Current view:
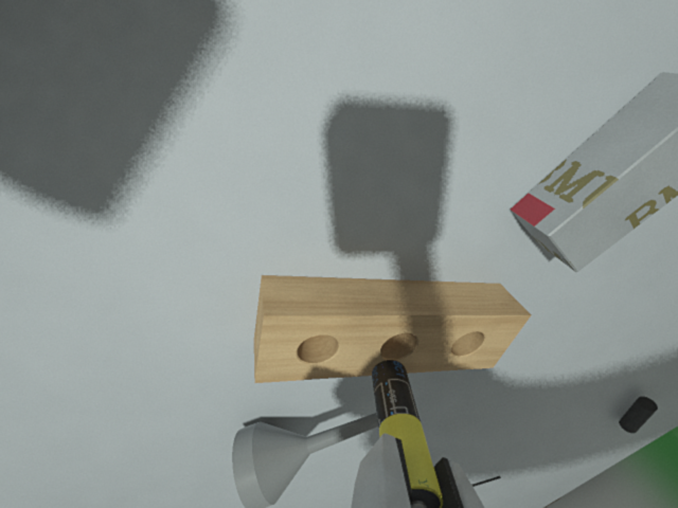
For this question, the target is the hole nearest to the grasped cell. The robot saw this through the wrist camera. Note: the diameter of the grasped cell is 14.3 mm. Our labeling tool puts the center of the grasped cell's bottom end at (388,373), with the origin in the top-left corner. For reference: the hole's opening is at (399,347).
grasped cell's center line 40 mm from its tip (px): (408,468)
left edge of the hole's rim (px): (381,355)
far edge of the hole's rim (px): (403,357)
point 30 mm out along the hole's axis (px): (433,418)
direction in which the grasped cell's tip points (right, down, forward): [0.00, -0.36, 0.93]
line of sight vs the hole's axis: 56 deg
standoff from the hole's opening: 4.5 mm
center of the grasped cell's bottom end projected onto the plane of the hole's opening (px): (385,364)

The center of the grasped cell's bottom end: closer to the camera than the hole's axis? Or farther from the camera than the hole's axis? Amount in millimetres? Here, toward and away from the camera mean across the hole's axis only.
farther, 7.0 mm

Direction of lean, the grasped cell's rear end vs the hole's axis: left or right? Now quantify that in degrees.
left, 7 deg

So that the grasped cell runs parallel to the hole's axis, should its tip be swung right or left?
left

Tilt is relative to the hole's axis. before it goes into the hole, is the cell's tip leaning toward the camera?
no
